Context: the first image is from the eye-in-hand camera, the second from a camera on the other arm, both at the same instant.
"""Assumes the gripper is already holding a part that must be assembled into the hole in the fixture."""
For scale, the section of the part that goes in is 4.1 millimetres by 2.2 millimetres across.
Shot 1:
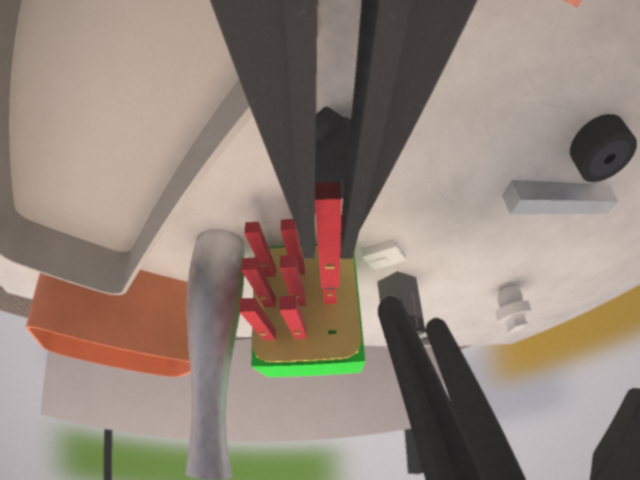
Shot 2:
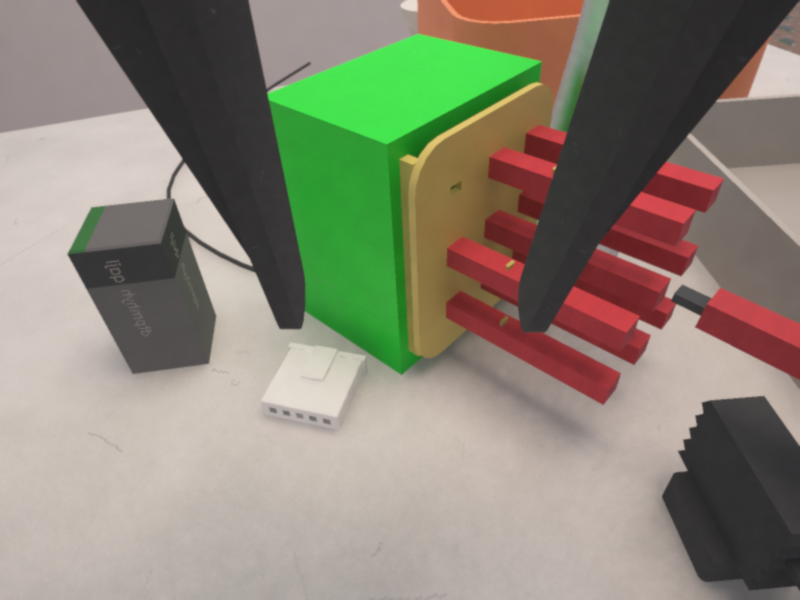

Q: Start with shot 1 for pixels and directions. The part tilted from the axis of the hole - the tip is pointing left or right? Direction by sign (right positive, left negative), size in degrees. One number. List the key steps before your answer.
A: Tip at [330, 287]
50 mm back along its center line: [328, 207]
If it were straight, that would be at [325, 216]
The difference has a component of 4.0 px right
At about 3.66 px/mm, that's 4.0 / 3.66 = 1.1 mm
Its rear end leans asin(1.1 / 50) = 1° that way, so its tip points left
Final answer: -1

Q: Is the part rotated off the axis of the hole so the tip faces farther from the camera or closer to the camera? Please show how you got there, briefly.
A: If it were straight, the part would be seen about 23° from end-on
It's seen about 26° from end-on
Its rear end leans 26 - 23 = 3° farther from the camera, so its tip points closer to the camera
Final answer: Closer

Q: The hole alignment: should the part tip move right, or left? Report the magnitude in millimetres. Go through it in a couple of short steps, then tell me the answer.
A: Tip at [330, 287], hole at [332, 331]
Gap along the axis ≈ 56.9 mm
Pushed straight in, it lands at [333, 326]
Its miss has a component of 1.3 px right
Scale that way ≈ 1.8 px/mm
Offset = 1.3 / 1.8 = 0.7 mm
Final answer: Left, 0.7 mm

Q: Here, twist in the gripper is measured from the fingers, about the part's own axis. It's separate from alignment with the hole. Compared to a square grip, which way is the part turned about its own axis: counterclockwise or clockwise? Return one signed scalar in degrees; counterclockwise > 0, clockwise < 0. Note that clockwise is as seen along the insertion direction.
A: 0

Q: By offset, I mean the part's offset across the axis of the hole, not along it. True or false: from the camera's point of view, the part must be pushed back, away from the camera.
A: False

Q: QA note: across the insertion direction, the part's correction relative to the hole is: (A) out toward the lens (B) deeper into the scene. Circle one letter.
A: A
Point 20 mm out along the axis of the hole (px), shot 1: [331, 321]
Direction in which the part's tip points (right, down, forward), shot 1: [0.04, 0.56, 0.83]
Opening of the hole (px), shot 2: [455, 188]
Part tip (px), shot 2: [676, 292]
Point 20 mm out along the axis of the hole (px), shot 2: [523, 215]
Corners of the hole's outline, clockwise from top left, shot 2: [450, 187], [461, 180], [461, 189], [450, 197]
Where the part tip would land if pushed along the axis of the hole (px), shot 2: [454, 201]

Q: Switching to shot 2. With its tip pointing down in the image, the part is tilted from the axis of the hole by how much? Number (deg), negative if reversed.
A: -3

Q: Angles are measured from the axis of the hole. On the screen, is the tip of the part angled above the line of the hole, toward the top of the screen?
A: Yes
